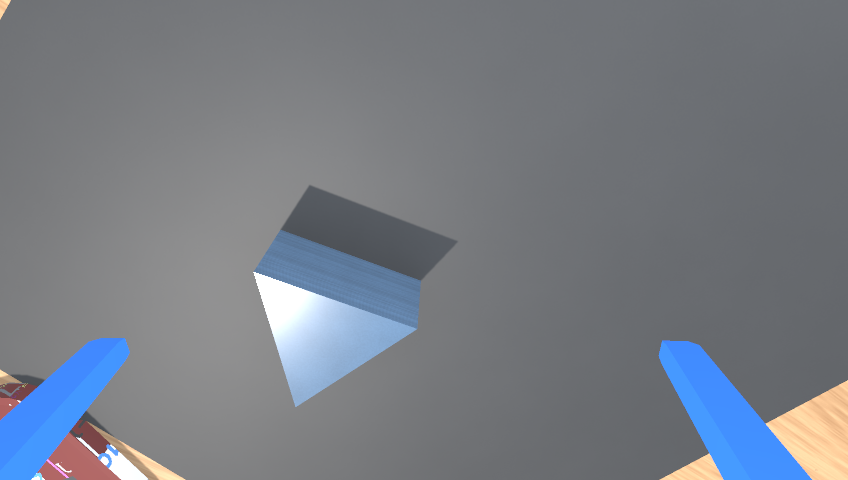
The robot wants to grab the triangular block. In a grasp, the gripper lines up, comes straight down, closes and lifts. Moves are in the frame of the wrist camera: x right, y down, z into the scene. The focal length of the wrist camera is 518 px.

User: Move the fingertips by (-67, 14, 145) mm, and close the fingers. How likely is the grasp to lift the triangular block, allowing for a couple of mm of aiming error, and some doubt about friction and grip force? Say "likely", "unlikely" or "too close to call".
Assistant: unlikely

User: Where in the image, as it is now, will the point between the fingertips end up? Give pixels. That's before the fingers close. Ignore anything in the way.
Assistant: (264, 311)

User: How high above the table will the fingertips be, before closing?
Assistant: 16 mm
